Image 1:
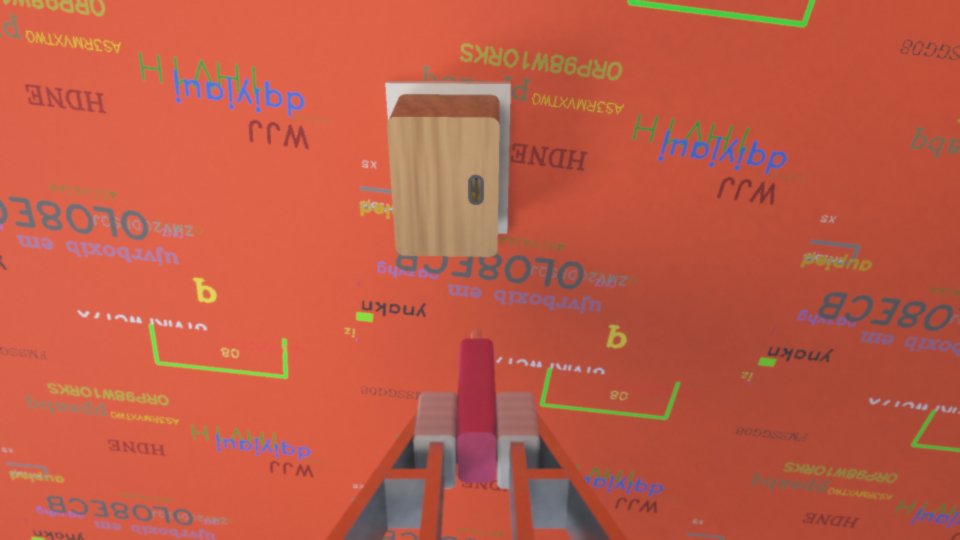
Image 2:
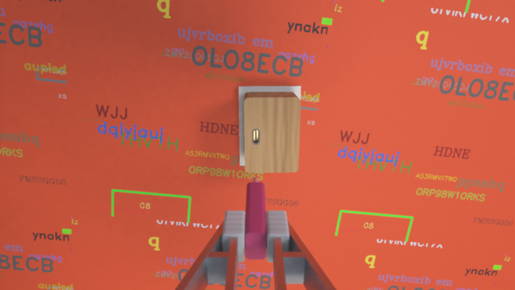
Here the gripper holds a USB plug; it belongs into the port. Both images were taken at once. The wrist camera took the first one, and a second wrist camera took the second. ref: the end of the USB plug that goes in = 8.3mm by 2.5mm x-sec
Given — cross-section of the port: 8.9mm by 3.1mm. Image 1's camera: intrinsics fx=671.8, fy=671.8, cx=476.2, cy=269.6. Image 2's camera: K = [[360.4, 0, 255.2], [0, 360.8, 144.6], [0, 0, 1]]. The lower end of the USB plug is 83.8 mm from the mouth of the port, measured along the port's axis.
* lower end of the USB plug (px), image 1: [476, 344]
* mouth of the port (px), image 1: [475, 190]
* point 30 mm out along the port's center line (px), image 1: [472, 231]
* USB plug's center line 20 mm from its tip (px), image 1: [476, 394]
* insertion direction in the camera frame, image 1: [0.03, -0.51, 0.86]
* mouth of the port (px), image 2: [256, 136]
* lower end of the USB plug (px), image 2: [255, 185]
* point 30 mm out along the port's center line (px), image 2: [257, 150]
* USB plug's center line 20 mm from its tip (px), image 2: [255, 212]
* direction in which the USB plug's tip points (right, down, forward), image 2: [0.00, -0.40, 0.92]
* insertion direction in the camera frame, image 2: [-0.03, -0.28, 0.96]
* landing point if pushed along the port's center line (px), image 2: [251, 135]
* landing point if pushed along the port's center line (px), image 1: [484, 193]

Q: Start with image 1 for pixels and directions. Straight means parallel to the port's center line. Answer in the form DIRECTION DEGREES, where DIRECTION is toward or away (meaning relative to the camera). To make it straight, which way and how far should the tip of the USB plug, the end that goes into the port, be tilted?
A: toward 7

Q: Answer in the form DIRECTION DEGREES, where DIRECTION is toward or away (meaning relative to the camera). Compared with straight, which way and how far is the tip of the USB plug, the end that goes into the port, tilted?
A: away 7

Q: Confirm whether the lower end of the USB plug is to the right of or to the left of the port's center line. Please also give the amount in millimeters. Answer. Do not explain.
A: right, 3 mm

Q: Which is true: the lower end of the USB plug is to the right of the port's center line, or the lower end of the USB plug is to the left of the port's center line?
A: right

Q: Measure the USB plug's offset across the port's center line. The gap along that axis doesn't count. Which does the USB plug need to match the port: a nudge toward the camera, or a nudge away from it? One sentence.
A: It needs a nudge toward the camera.

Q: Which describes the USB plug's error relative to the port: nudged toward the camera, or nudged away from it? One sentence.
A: It's nudged away from the camera.

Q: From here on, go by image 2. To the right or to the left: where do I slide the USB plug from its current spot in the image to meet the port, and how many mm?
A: To the right, 3 mm

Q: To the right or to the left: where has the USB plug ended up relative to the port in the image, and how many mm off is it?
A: To the left, 3 mm

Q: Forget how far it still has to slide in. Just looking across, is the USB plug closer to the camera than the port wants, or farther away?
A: closer

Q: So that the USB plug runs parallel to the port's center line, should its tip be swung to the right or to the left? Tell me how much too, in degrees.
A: left, 2°

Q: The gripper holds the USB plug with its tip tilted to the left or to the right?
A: The tip is tilted to the right.
